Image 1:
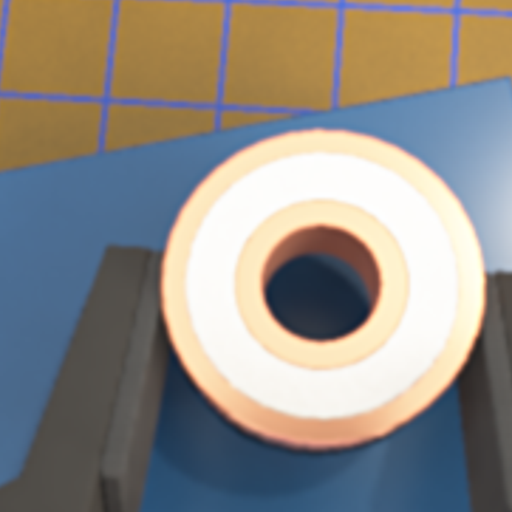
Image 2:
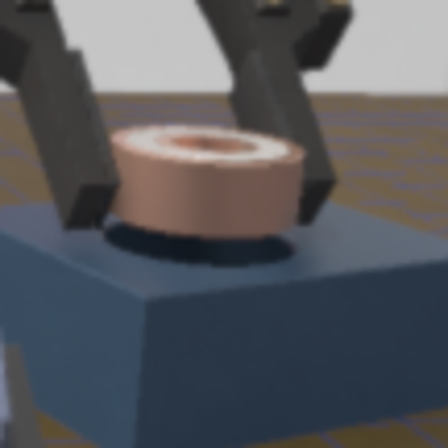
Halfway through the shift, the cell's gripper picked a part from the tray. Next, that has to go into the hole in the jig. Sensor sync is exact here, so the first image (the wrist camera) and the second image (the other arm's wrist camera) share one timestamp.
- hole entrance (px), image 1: (313, 313)
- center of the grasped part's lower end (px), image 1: (315, 305)
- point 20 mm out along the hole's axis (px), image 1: (321, 279)
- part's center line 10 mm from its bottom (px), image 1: (319, 288)
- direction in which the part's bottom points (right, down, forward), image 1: [0.06, 0.15, 0.99]
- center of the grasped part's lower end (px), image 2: (200, 212)
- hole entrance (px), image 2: (197, 240)
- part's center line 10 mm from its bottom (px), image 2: (205, 160)
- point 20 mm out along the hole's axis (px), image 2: (207, 135)
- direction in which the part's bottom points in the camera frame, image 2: [-0.04, 0.96, 0.28]
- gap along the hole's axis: 5.3 mm
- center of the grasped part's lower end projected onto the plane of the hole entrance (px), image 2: (197, 240)
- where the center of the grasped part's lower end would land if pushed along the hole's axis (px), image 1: (313, 313)
